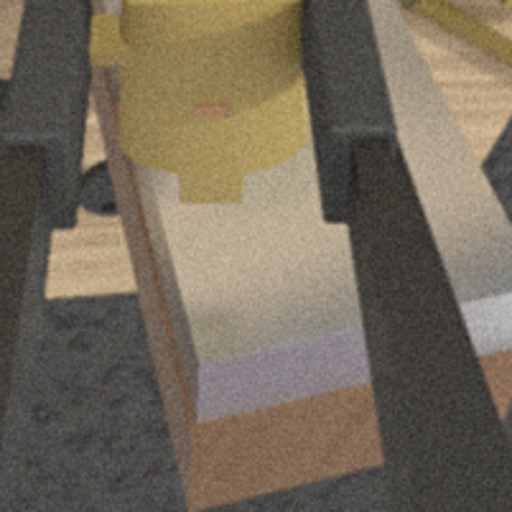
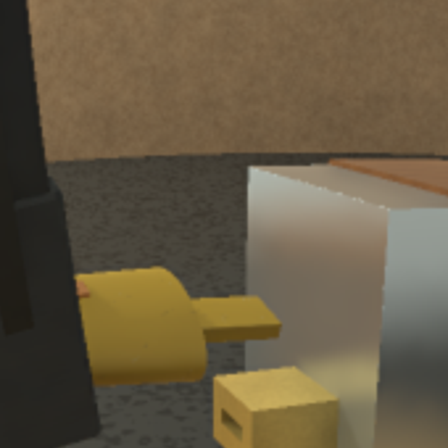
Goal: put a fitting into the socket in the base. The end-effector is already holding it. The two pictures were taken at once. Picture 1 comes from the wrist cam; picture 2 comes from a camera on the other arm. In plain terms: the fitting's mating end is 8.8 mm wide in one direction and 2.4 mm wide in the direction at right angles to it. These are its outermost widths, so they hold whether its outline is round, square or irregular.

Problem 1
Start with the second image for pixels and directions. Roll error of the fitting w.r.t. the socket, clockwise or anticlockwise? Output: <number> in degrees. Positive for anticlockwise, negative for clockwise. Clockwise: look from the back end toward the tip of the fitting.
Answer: -13
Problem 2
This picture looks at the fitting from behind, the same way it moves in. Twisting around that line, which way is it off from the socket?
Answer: Clockwise.
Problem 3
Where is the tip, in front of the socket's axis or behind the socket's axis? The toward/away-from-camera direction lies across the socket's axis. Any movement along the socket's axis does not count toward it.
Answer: In front
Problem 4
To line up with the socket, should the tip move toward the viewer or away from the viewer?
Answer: Away
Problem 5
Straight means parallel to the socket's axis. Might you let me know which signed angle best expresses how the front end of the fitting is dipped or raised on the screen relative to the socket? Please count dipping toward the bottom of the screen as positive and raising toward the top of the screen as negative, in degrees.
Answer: +2°
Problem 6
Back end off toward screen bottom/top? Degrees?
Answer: Toward screen top, 2°
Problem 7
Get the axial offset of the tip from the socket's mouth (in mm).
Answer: 0.3 mm
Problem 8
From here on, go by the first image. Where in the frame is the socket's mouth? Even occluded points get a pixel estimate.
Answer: (268, 65)
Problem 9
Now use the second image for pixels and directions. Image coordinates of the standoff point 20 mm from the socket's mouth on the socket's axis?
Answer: (112, 442)
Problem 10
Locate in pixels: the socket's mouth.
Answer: (231, 424)
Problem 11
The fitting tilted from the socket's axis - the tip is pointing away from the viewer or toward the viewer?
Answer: Away
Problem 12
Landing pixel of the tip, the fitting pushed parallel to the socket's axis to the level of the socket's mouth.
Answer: (270, 316)
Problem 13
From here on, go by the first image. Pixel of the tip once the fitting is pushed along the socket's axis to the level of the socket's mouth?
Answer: (211, 198)
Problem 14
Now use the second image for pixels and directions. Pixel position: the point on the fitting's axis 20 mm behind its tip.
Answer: (131, 324)
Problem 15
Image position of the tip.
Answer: (268, 316)
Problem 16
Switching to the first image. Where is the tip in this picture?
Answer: (211, 196)
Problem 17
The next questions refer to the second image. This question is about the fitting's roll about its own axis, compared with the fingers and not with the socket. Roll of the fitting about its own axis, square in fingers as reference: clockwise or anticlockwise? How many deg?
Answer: 0 deg
